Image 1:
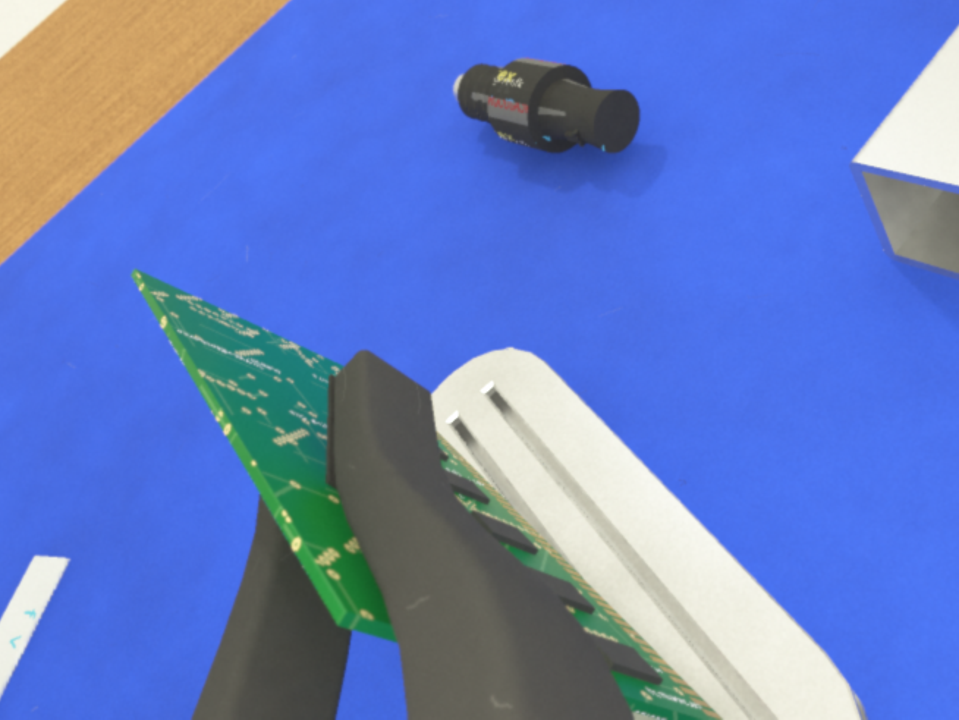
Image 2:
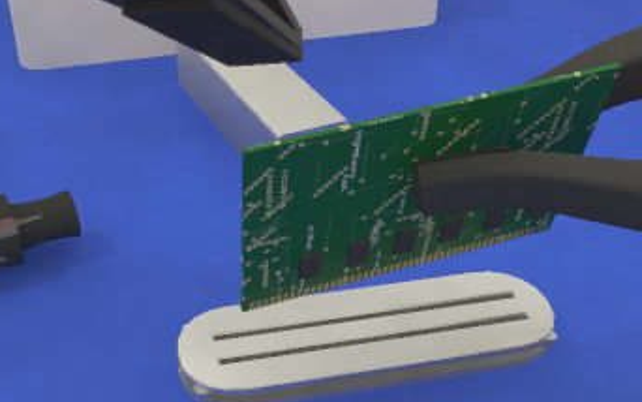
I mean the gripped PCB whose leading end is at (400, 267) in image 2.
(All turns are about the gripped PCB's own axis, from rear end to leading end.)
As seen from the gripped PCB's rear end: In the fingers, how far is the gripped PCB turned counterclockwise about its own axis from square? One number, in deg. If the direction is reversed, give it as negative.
+19
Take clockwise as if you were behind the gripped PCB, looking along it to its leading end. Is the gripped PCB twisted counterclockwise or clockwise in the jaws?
counterclockwise
